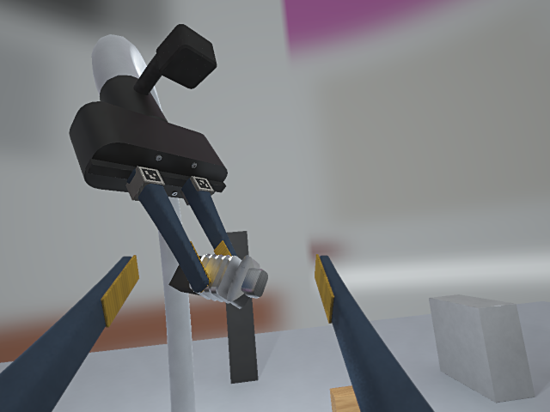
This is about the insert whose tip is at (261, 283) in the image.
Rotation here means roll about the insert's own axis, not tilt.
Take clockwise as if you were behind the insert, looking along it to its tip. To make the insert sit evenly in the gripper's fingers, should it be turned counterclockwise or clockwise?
Clockwise
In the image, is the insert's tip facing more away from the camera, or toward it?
Toward
